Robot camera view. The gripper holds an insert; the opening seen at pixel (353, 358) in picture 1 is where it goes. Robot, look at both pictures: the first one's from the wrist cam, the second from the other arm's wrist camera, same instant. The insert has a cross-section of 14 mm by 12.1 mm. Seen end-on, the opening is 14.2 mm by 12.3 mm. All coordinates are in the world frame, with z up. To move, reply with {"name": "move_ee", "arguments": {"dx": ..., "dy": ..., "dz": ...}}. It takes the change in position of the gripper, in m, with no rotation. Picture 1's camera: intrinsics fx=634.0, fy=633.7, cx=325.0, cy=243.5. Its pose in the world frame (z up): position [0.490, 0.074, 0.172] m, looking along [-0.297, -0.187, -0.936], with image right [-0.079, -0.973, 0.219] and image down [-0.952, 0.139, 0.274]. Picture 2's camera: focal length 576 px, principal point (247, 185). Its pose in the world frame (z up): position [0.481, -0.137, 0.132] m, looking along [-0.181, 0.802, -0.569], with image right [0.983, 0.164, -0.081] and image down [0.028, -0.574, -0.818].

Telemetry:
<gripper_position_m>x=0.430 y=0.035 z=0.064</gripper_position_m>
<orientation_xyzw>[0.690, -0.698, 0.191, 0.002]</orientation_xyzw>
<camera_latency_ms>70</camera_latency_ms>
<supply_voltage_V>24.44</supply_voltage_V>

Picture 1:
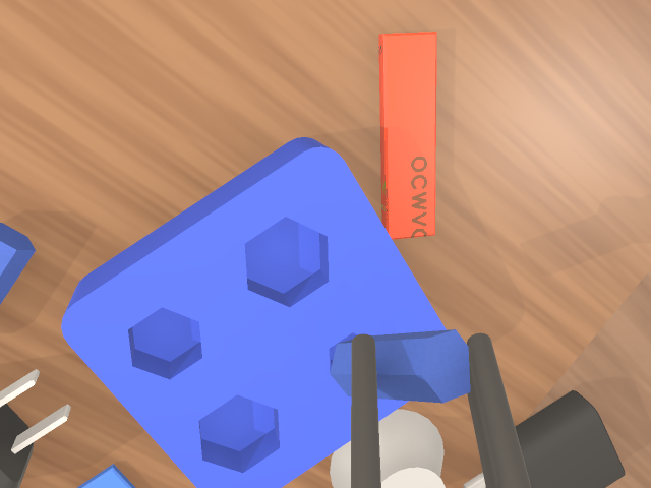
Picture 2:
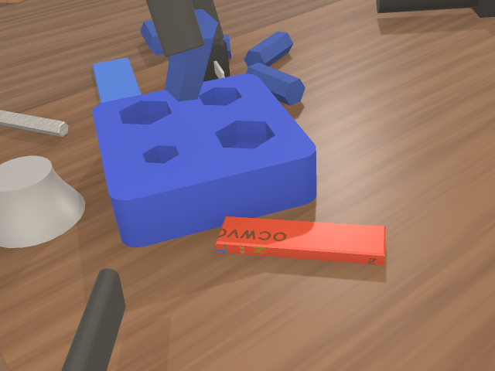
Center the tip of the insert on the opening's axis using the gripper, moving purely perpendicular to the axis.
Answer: {"name": "move_ee", "arguments": {"dx": -0.011, "dy": -0.006, "dz": 0.000}}
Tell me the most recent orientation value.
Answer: [0.690, -0.698, 0.191, 0.002]
